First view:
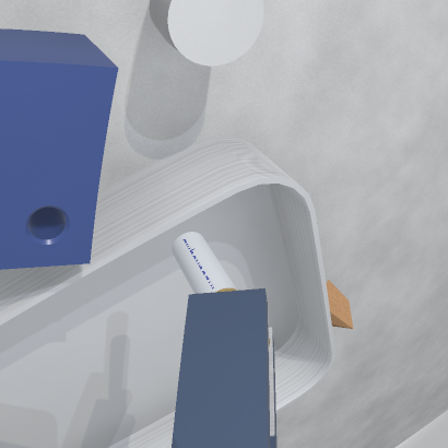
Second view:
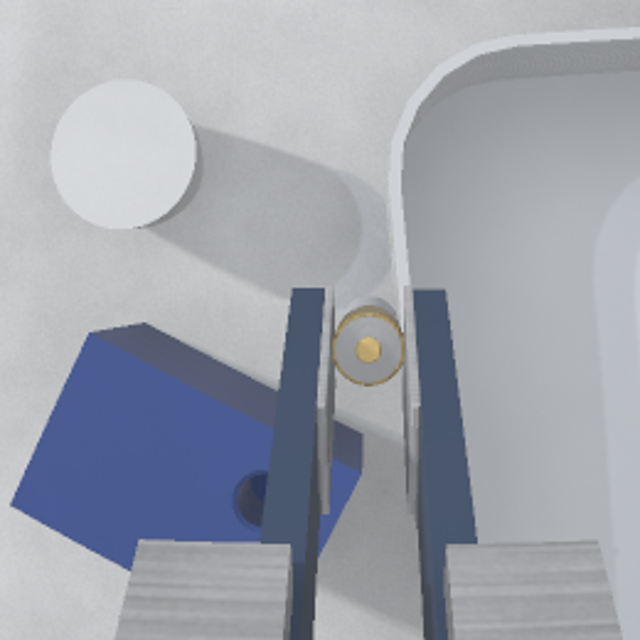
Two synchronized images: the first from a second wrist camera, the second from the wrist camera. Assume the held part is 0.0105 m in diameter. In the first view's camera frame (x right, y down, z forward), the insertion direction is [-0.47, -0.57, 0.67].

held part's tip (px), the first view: (187, 245)
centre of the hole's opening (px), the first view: (47, 225)
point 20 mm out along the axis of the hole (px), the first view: (58, 267)
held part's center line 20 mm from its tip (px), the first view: (212, 287)
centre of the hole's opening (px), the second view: (264, 502)
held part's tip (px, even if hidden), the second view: (369, 324)
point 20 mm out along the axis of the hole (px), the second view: (253, 525)
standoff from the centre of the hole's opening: 10.0 mm
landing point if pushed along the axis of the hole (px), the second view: (369, 322)
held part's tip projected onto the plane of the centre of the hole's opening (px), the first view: (176, 227)
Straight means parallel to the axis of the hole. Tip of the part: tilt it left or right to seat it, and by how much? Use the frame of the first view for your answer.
Left by 2°
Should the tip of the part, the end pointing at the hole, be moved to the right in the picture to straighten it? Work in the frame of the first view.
No
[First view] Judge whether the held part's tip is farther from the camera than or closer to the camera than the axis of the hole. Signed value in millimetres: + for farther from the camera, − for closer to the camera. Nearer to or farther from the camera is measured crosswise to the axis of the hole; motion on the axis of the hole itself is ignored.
21.8
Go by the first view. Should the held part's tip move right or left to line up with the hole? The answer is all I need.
left
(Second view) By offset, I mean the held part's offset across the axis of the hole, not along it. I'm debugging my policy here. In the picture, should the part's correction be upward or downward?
Downward
